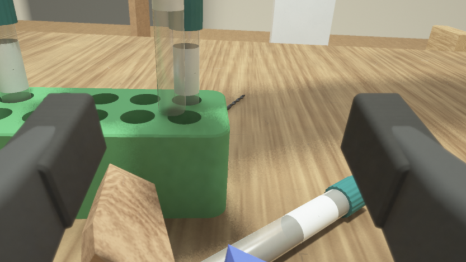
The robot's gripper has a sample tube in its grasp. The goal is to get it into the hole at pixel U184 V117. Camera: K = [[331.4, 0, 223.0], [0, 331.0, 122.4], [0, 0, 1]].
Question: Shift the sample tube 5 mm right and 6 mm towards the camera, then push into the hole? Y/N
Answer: Yes. It's already straight, so go ahead.

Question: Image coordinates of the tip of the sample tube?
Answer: (172, 110)

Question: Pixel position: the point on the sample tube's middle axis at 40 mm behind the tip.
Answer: (168, 16)

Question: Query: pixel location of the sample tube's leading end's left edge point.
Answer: (159, 111)

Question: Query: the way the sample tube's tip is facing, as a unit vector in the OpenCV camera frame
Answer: [-0.04, 0.89, 0.46]

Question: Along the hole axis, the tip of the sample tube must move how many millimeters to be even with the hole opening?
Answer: 0 mm

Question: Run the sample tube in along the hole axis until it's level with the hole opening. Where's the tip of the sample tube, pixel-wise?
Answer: (172, 111)

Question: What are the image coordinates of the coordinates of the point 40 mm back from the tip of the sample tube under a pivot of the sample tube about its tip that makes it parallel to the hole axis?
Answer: (168, 15)

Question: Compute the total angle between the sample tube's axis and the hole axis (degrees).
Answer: 2 degrees
